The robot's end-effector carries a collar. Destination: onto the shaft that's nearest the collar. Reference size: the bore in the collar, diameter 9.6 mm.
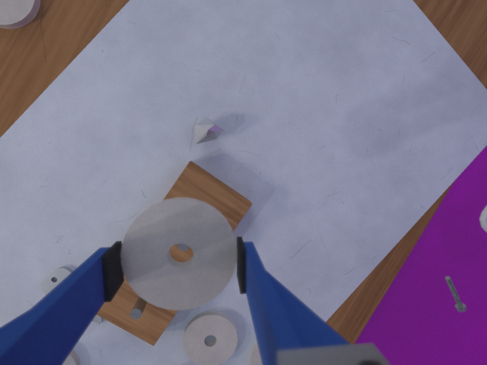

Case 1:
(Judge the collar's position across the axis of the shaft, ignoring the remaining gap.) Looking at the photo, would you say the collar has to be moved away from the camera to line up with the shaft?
Yes

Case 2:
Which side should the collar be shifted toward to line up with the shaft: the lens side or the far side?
the far side

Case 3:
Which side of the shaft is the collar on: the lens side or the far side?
the lens side
